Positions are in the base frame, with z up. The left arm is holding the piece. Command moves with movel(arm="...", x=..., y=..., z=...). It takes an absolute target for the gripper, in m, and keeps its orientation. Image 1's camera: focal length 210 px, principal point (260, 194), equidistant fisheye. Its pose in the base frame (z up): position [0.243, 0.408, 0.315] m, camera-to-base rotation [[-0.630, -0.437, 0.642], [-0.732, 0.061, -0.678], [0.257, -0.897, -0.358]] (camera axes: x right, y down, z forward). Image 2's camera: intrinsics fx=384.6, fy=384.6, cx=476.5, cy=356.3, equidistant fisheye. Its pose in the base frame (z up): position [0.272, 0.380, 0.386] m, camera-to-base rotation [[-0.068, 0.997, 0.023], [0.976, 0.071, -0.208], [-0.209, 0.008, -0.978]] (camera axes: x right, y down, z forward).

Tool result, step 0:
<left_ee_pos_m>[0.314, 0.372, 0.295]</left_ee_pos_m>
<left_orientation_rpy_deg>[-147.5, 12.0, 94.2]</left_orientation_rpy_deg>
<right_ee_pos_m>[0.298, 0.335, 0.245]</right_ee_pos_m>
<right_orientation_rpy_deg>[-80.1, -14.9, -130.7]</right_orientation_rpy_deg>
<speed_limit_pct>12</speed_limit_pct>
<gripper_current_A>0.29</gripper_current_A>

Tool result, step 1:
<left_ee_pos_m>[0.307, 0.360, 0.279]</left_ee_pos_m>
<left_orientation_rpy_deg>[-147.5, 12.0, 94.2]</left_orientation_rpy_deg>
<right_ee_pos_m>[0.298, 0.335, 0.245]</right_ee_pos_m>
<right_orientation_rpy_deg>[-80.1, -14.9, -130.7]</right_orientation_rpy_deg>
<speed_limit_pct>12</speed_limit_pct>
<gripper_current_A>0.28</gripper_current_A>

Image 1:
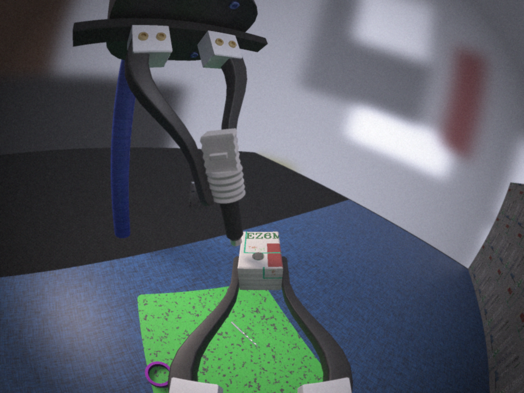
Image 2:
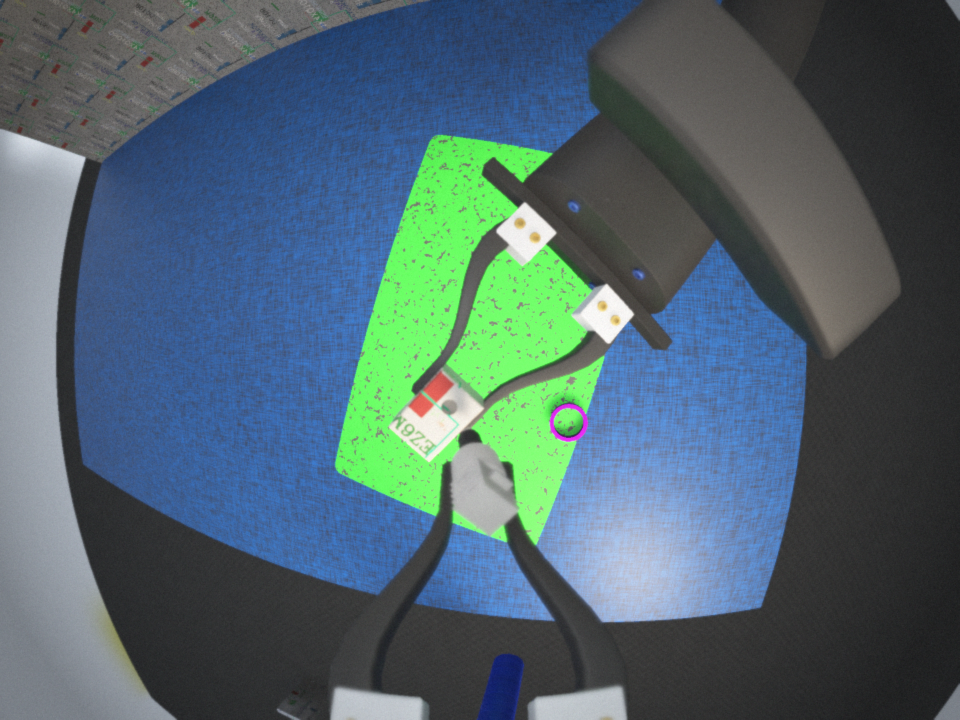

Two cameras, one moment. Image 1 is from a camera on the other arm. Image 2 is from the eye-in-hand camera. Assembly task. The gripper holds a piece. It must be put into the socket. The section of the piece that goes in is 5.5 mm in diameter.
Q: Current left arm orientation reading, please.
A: [-147.5, 12.0, 94.2]
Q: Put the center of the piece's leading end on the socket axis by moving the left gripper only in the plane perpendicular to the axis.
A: movel(arm="left", x=0.300, y=0.353, z=0.282)
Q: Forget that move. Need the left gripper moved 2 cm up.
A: movel(arm="left", x=0.307, y=0.360, z=0.299)
